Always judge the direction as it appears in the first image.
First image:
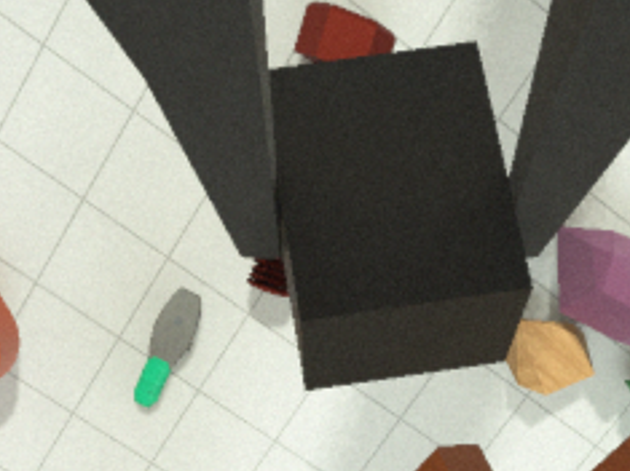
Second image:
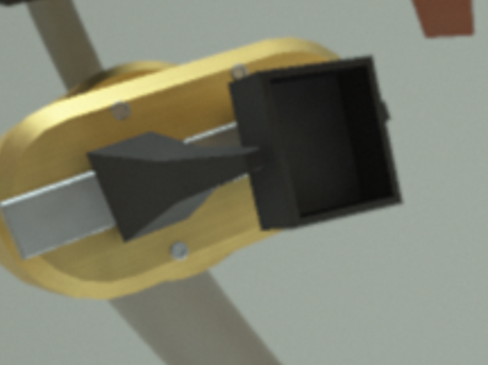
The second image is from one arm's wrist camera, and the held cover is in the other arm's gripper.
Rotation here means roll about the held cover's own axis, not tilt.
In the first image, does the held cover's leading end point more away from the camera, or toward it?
Away
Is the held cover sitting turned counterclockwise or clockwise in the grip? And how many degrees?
Counterclockwise, 9 deg
